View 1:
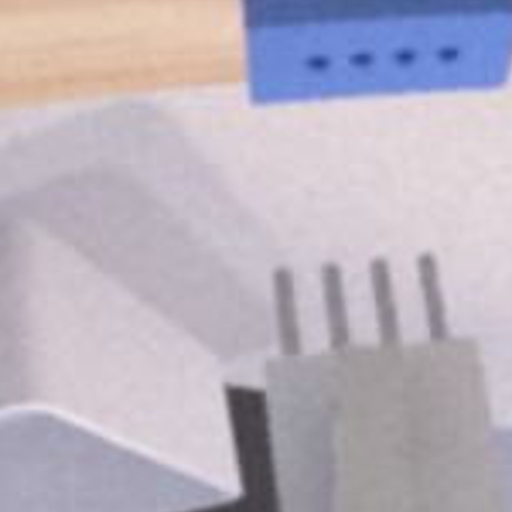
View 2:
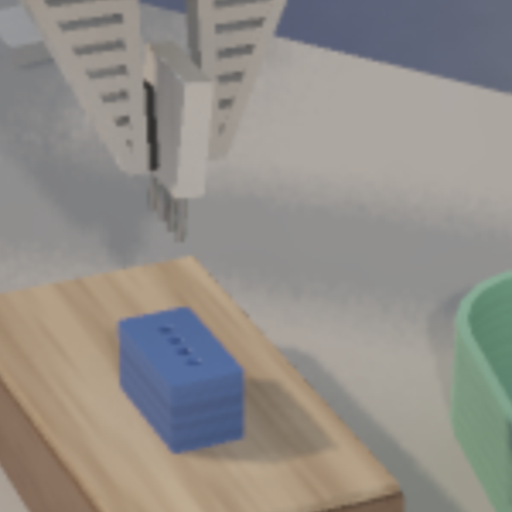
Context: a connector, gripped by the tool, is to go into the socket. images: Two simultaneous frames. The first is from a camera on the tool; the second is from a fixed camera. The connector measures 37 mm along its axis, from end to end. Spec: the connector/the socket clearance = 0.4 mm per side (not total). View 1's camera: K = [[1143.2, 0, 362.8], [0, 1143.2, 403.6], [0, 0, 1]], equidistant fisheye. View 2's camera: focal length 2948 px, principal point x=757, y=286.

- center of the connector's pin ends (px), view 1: x=354, y=264
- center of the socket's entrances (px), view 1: x=383, y=59
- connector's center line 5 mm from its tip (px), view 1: x=360, y=306
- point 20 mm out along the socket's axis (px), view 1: x=406, y=213
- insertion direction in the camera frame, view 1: [-0.12, -0.95, 0.28]
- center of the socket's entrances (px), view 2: x=179, y=345
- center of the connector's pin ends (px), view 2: x=165, y=224
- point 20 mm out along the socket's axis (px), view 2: x=178, y=260
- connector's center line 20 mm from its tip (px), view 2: x=173, y=136
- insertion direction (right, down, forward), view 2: [-0.07, 0.88, 0.46]
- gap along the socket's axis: 25 mm
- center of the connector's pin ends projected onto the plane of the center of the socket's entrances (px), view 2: x=168, y=332
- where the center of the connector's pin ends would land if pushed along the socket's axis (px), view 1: x=329, y=63
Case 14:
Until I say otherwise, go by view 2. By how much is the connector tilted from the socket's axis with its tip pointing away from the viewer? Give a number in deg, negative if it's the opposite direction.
-1
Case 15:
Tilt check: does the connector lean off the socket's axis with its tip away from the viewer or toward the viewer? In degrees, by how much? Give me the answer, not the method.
1° toward
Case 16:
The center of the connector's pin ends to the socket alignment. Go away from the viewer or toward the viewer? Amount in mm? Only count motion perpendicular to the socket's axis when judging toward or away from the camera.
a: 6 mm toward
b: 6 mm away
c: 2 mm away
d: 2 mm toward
a
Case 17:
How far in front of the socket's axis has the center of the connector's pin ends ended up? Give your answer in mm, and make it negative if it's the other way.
-6
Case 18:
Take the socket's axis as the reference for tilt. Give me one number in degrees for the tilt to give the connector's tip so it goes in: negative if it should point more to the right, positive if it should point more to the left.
-6°
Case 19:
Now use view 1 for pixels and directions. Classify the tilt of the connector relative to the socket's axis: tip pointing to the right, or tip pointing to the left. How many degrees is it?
2° left
